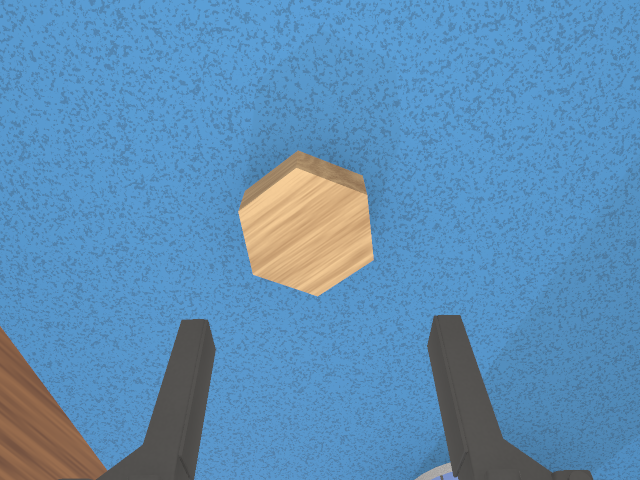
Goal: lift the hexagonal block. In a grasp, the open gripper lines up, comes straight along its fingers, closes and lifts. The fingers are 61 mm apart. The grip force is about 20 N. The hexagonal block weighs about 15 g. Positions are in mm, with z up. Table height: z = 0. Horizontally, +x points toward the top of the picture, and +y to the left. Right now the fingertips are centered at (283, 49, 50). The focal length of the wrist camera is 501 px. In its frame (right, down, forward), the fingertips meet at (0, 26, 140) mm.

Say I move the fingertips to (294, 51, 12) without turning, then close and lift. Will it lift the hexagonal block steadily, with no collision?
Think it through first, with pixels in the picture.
Open fingertips: (223, 237) and (405, 234)
Their height above the table: 12 mm
Way in: clear.
The fingers overlap it by 7 mm from their tips.
Width at the pads: 42 mm
Once gripped, the pads press on it head-on.
Weight: about 15 g
Center of mass: (308, 224)
The pads can hold that.
Answer: Yes.

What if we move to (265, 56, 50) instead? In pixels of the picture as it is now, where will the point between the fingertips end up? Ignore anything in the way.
(297, 381)

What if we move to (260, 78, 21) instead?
(238, 334)

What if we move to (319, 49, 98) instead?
(324, 345)

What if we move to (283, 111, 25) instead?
(126, 285)
